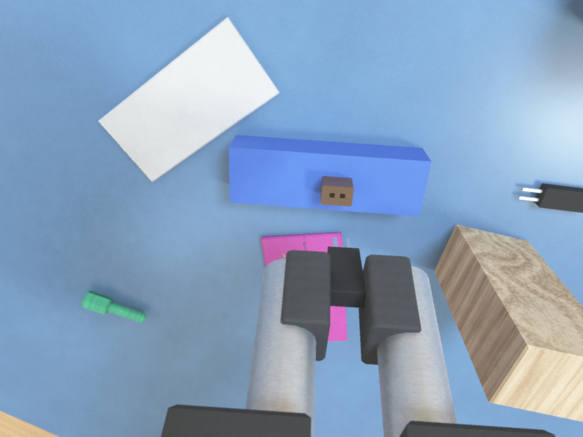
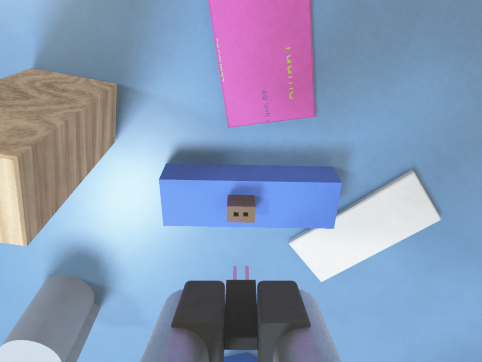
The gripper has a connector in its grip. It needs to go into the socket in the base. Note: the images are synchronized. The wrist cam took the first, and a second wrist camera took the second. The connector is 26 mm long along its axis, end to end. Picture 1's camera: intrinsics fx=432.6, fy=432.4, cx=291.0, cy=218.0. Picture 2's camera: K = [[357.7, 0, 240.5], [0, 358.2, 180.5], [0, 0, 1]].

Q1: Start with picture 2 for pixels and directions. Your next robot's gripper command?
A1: It's lined up and straight, so push it straight in.
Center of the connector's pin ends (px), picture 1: x=341, y=239
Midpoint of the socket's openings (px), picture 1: x=337, y=196
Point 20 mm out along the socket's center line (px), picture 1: x=339, y=225
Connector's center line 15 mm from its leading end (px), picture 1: x=344, y=271
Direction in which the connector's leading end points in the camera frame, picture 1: [0.05, -0.47, 0.88]
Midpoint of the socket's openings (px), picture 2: x=241, y=214
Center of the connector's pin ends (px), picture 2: x=241, y=267
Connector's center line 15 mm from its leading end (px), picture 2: x=241, y=307
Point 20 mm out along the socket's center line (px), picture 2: x=241, y=249
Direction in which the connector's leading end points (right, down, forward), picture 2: [0.00, -0.47, 0.89]
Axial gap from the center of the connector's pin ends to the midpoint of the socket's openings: 28.1 mm
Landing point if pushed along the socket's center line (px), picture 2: x=241, y=214
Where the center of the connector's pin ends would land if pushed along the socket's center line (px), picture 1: x=337, y=196
